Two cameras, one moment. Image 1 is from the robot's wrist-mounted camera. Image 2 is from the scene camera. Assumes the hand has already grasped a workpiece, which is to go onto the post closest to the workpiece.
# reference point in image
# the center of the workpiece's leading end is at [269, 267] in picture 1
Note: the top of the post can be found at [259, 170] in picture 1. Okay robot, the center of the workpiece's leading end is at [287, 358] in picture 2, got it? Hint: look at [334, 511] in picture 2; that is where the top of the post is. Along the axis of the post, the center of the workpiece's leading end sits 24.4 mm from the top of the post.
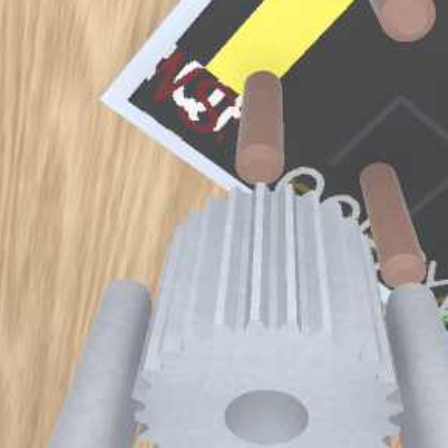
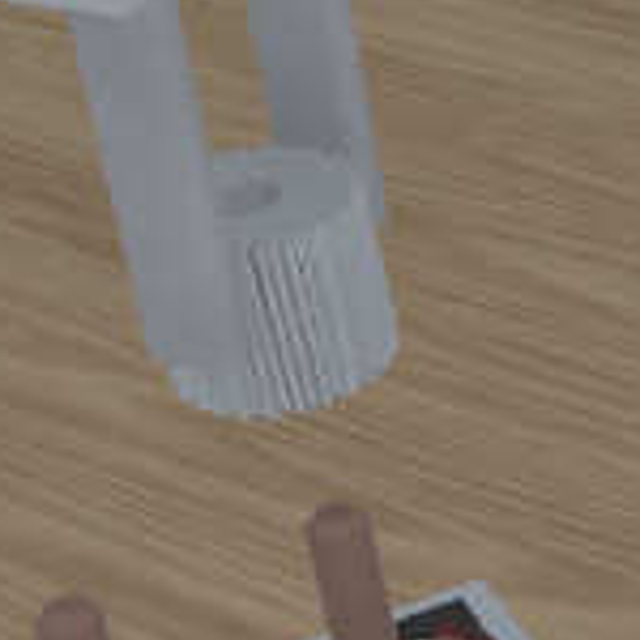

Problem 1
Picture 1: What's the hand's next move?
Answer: Tilt the workpiece's back end 2° nearer to the camera, pivoting on its leading end. Shift the workpiece 2.0 mm to the left. Then guide it straight on.
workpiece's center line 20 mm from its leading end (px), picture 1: [266, 397]
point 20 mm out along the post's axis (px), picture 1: [256, 244]
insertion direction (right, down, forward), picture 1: [0.02, -0.41, 0.91]
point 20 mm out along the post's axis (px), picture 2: [303, 380]
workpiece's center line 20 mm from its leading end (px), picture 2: [248, 216]
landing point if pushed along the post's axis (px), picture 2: [325, 519]
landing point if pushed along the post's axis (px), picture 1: [270, 172]
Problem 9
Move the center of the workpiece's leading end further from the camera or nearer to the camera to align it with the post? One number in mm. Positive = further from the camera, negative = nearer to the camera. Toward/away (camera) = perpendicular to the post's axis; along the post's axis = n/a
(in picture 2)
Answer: 1.4
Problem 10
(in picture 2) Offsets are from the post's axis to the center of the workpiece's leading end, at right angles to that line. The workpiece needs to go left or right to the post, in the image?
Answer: Right
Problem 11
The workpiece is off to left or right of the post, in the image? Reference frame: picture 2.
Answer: Left
